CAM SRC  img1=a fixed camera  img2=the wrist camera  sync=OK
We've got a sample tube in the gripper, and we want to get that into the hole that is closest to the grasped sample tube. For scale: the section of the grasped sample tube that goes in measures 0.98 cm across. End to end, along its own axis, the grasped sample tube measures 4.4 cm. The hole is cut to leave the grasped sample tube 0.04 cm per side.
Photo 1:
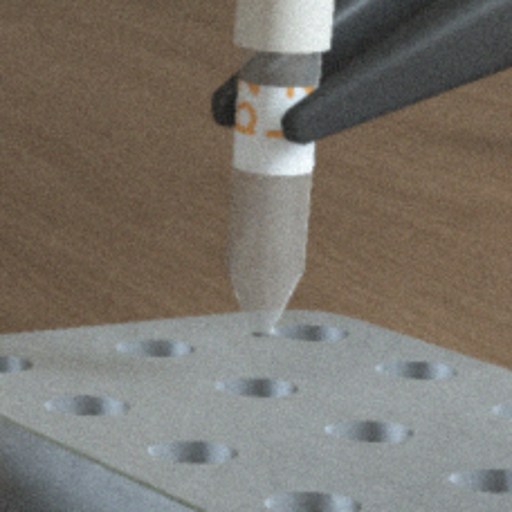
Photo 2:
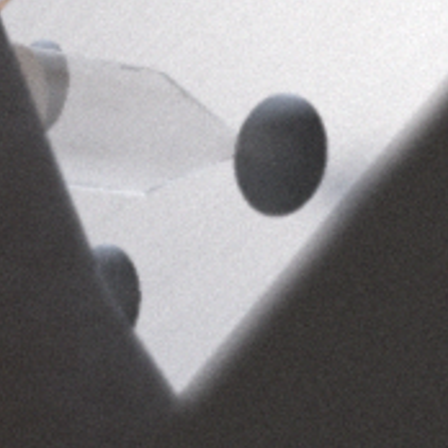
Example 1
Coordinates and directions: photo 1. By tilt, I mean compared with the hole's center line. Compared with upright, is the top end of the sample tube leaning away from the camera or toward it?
toward
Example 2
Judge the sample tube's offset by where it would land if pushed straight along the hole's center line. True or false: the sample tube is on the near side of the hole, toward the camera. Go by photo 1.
False
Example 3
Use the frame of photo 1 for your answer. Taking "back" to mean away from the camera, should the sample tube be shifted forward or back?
forward
